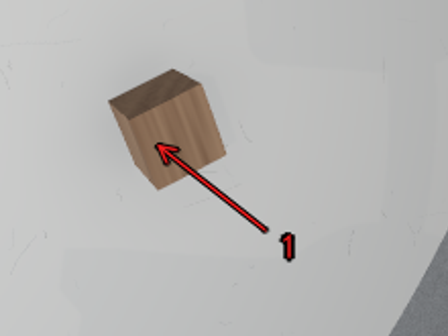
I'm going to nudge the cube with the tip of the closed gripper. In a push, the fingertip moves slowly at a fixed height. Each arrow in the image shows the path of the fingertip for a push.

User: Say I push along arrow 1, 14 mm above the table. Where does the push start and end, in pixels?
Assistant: From [265, 229] to [159, 146]

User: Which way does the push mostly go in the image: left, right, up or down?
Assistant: left

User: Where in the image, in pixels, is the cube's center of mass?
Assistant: [166, 127]

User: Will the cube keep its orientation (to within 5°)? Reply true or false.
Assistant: false
